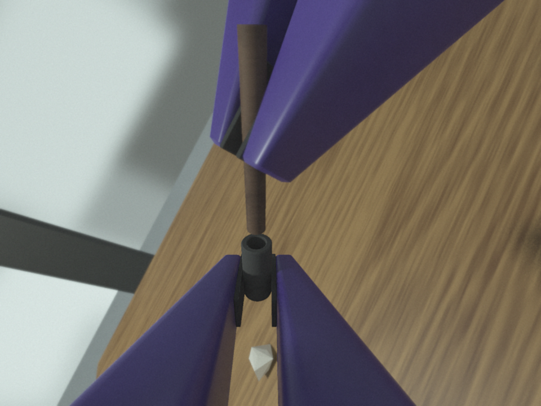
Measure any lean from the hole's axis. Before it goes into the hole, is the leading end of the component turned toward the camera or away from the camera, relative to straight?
away
